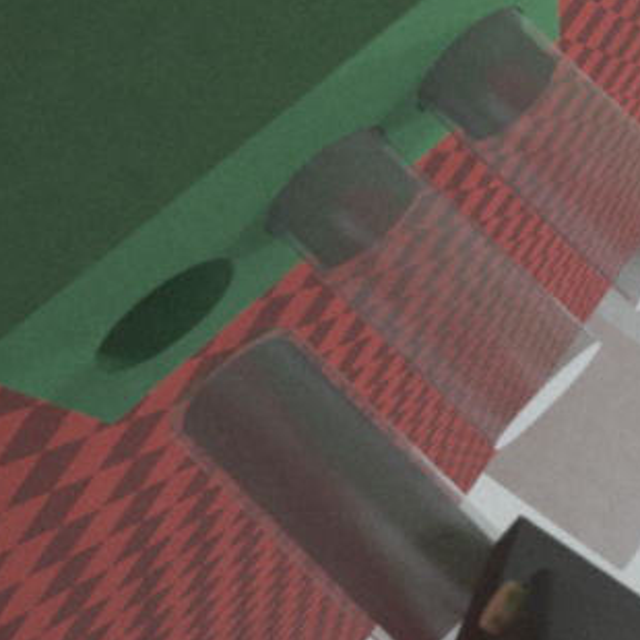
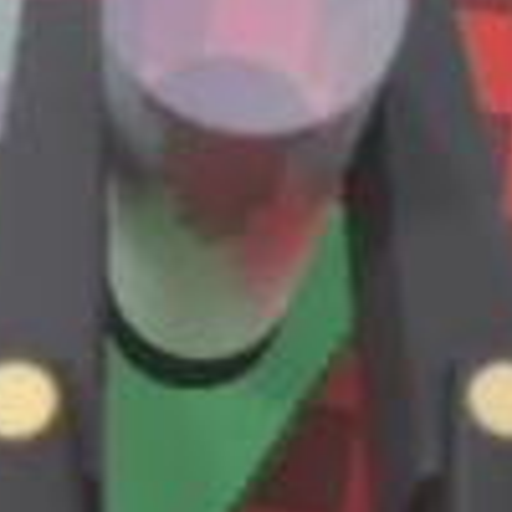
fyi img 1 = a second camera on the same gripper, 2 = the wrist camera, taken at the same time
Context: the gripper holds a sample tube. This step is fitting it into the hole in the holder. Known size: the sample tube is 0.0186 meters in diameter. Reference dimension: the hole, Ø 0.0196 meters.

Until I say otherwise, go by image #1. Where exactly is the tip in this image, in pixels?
(229, 376)

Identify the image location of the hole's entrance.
(167, 315)

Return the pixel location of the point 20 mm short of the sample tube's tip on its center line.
(341, 487)

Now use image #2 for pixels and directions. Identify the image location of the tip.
(201, 270)

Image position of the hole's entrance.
(193, 300)

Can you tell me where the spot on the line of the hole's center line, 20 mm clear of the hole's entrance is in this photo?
(201, 256)

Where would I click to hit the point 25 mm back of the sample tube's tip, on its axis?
(213, 204)

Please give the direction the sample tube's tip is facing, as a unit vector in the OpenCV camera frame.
[0.00, 0.30, 0.96]

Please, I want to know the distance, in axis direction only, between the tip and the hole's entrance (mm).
10.8

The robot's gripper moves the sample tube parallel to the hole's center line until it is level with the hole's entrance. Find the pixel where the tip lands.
(197, 292)

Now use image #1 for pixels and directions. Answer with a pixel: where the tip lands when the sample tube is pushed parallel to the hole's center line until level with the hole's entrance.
(169, 317)

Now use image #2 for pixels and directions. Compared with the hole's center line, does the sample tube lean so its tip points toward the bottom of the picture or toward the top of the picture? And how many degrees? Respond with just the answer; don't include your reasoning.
0.3 degrees down

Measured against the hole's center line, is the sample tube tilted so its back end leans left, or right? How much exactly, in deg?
0.0 degrees
